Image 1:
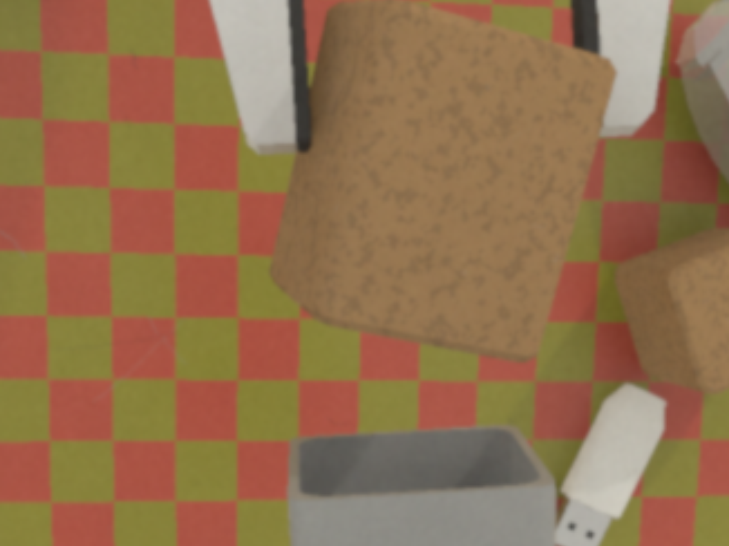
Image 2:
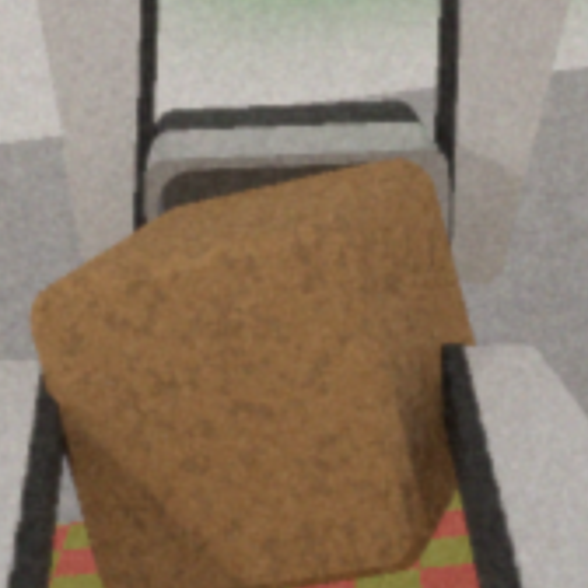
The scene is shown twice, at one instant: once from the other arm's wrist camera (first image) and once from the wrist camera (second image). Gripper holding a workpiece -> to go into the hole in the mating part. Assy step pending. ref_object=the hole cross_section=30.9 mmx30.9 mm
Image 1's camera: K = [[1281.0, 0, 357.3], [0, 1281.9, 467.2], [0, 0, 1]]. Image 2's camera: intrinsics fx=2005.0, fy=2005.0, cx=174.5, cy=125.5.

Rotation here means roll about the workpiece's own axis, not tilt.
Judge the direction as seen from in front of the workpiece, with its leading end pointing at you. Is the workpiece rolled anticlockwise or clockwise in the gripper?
clockwise

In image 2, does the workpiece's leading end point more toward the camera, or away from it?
away

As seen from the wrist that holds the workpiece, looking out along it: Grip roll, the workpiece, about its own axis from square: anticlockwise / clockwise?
anticlockwise

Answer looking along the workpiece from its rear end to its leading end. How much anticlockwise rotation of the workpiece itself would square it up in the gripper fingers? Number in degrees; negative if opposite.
-13
